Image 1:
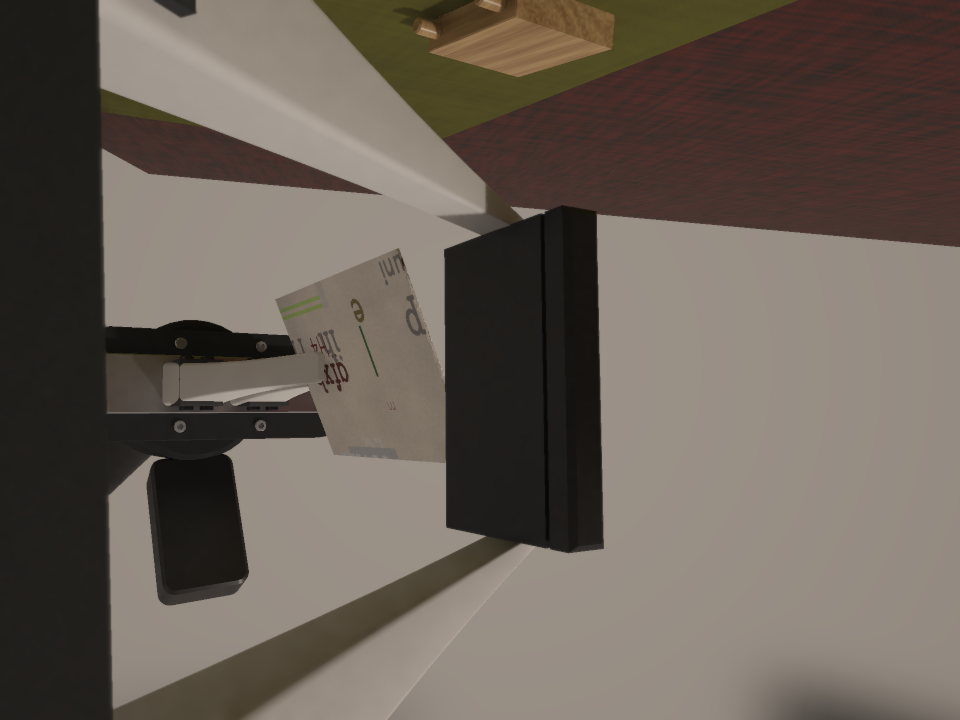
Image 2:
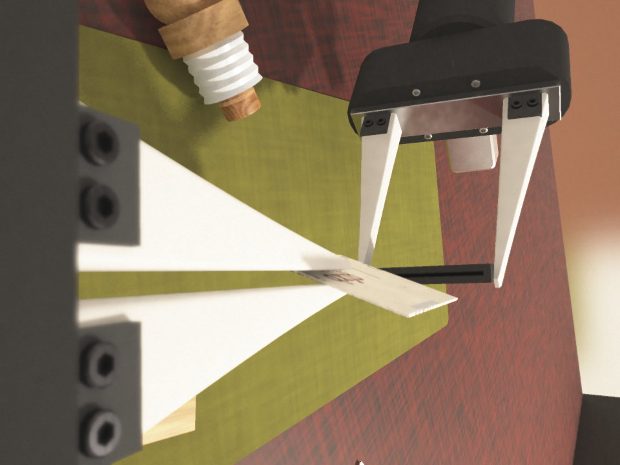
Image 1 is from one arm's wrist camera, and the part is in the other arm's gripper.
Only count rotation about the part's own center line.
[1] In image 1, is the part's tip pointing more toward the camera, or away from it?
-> toward
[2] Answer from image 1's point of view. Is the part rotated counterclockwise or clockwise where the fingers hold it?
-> counterclockwise
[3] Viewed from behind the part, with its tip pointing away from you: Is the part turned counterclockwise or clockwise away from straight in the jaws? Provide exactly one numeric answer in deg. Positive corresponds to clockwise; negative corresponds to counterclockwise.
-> 21.9
